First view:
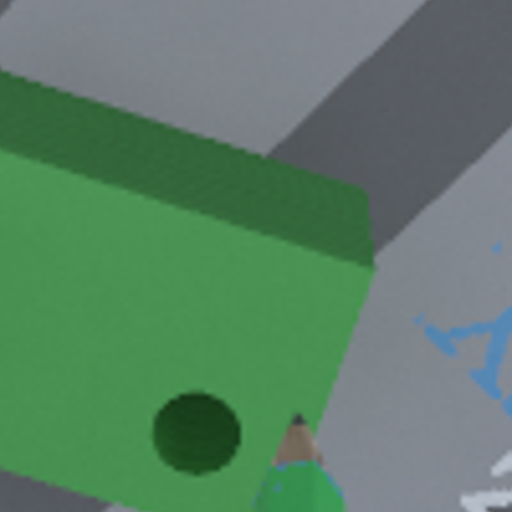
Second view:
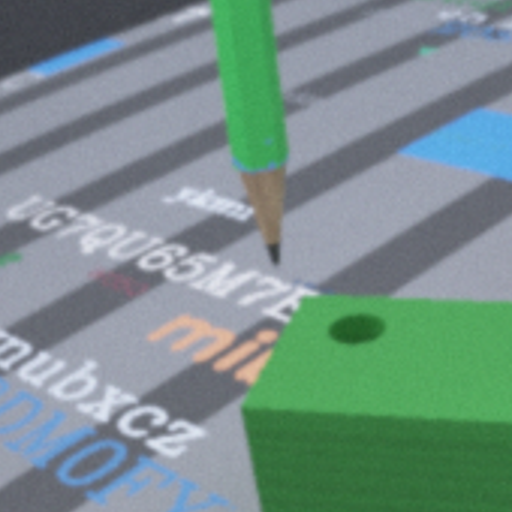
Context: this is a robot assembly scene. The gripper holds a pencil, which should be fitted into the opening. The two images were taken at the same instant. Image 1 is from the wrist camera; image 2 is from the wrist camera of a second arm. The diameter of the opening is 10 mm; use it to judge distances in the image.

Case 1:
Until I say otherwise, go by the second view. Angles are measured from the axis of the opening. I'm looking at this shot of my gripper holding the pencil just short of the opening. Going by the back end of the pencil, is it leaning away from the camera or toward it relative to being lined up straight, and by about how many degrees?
Away from the camera, 5°
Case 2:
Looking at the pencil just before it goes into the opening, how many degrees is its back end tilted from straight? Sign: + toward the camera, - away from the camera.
-5°
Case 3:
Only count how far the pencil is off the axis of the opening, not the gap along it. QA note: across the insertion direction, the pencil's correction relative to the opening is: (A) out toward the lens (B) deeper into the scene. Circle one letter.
B
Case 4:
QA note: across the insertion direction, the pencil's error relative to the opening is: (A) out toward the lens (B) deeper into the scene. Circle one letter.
A
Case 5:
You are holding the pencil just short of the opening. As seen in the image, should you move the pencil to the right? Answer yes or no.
Yes
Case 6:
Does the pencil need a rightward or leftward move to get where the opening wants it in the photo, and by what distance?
Rightward, 11.6 mm
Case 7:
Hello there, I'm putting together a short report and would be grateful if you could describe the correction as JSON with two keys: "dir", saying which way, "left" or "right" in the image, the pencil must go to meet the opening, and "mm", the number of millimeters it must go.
{"dir": "right", "mm": 11.6}
